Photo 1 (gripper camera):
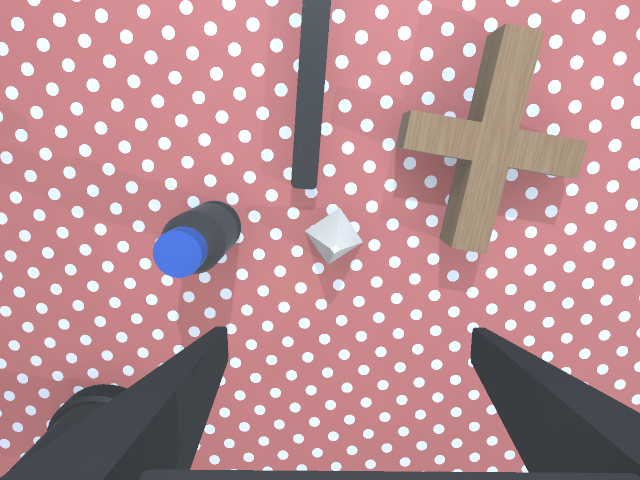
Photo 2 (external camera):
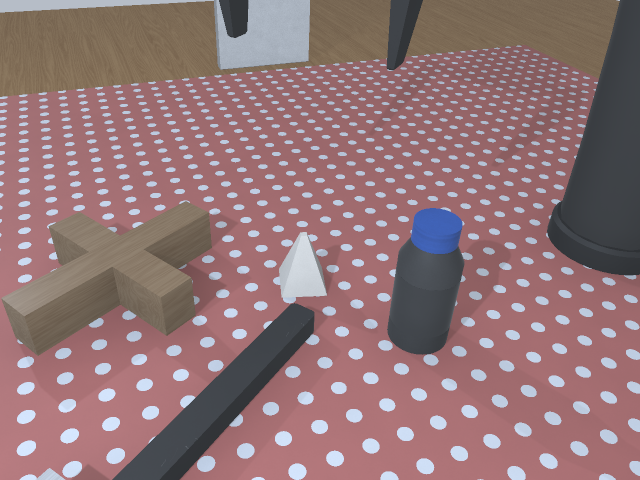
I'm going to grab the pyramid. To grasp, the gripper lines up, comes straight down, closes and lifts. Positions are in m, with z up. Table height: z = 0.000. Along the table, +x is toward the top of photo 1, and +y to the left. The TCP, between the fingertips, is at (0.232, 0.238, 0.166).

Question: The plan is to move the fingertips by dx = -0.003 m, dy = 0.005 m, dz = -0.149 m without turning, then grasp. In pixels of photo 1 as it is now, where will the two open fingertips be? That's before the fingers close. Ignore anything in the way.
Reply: (264, 257) and (397, 257)

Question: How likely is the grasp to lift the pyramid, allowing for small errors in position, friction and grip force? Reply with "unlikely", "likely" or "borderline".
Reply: unlikely
